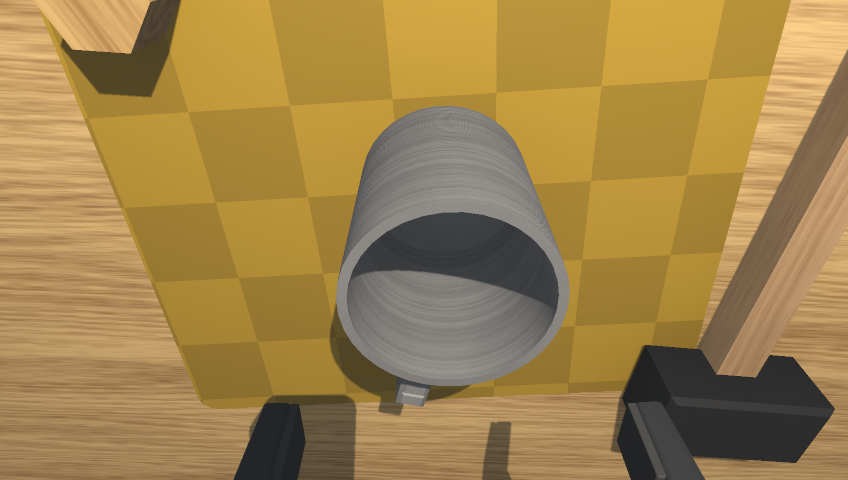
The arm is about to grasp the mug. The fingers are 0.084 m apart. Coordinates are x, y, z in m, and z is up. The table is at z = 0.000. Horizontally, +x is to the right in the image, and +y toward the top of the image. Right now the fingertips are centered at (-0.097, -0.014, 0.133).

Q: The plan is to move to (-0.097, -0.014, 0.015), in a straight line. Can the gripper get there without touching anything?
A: No

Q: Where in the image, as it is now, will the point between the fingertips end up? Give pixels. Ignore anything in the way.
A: (445, 208)

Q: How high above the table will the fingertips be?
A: 0.015 m

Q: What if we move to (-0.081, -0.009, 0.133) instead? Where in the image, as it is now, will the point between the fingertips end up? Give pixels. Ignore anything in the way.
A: (524, 406)

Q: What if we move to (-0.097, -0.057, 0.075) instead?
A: (448, 374)
